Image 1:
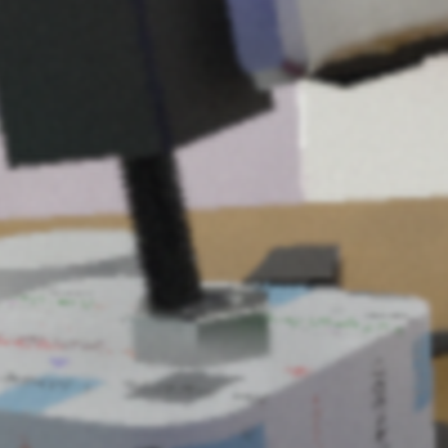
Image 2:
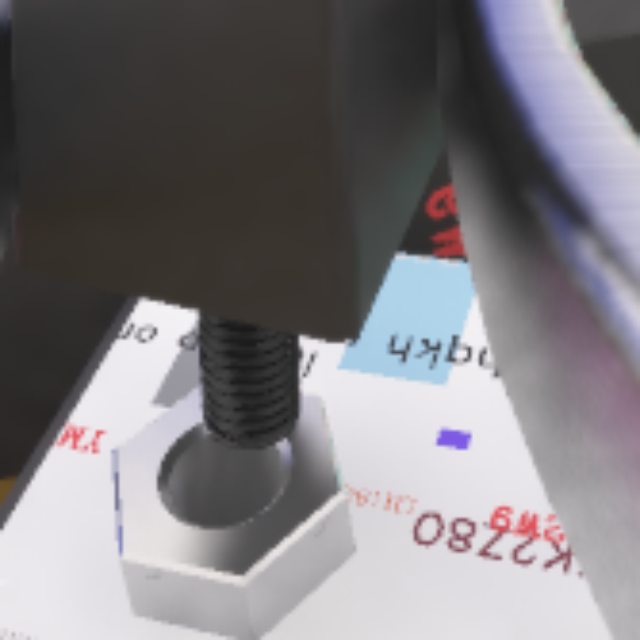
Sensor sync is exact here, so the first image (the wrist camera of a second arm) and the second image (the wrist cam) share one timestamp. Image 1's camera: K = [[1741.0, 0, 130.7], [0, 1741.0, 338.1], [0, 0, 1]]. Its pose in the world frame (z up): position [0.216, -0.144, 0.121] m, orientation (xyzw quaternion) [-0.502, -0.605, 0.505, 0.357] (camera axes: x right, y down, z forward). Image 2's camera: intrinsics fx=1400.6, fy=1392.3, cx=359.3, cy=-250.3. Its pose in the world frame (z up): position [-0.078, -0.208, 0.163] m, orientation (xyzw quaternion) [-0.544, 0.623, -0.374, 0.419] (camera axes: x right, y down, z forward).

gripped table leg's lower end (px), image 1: [176, 305]
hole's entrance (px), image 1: [200, 301]
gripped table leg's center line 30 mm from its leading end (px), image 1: [129, 70]
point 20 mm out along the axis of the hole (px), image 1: [189, 146]
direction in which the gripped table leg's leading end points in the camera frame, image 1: [0.20, 0.95, 0.23]
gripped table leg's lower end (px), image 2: [251, 414]
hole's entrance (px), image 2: [225, 469]
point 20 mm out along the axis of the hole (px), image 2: [183, 267]
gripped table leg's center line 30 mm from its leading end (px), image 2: [242, 94]
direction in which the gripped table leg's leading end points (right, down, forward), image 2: [0.00, 0.94, 0.33]
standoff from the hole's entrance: 0.06 cm
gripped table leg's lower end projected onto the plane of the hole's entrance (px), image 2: [252, 419]
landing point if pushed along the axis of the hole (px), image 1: [176, 309]

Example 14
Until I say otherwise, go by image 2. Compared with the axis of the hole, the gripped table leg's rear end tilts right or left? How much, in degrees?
right, 7 degrees

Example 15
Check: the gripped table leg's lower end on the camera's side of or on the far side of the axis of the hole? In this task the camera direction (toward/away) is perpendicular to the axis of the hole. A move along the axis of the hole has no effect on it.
far side

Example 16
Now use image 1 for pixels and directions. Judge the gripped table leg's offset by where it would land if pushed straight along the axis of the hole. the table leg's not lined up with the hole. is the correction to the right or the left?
to the right

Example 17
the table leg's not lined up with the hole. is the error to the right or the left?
to the left

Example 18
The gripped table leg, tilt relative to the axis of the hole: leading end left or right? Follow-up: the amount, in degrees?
right, 7 degrees

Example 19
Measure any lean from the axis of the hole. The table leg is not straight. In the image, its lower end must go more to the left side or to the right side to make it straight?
left
